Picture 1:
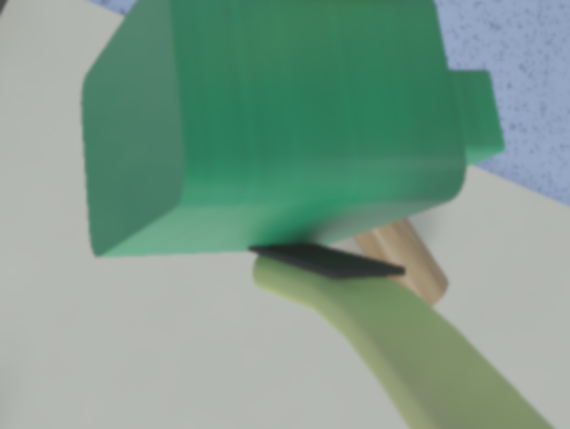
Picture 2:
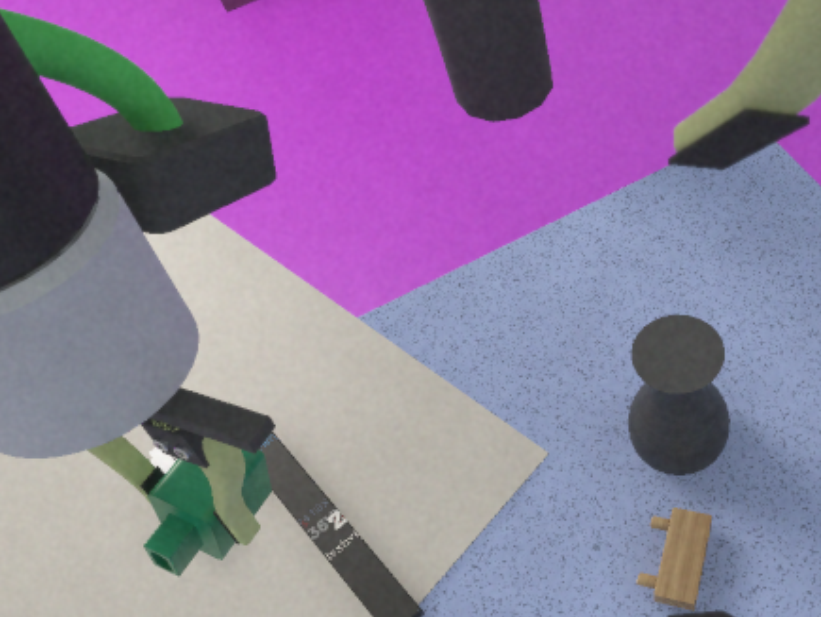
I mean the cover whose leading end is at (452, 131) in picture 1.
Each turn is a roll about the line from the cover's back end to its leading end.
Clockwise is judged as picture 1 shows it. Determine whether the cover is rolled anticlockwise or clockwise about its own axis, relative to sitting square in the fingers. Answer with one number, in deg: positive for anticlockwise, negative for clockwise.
17.1

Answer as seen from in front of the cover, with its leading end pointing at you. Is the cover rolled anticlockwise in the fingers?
no

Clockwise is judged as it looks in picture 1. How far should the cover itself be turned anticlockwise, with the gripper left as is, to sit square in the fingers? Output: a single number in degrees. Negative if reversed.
-17.1

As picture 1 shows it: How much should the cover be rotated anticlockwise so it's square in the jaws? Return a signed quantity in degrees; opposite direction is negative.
-17.1
